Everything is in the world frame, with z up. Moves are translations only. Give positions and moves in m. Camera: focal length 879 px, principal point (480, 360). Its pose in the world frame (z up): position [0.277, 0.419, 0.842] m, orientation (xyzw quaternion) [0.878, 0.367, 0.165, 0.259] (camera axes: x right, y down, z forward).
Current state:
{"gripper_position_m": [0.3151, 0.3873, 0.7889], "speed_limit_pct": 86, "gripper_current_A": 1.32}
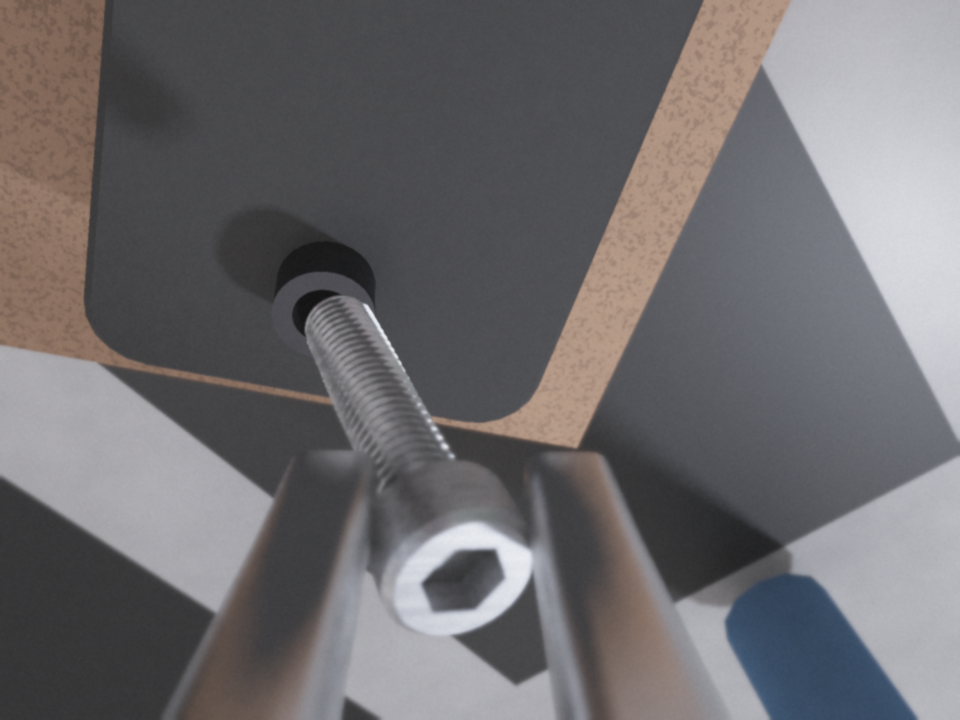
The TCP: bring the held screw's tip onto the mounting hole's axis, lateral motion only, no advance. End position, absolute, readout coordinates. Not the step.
[0.3196, 0.3786, 0.7889]
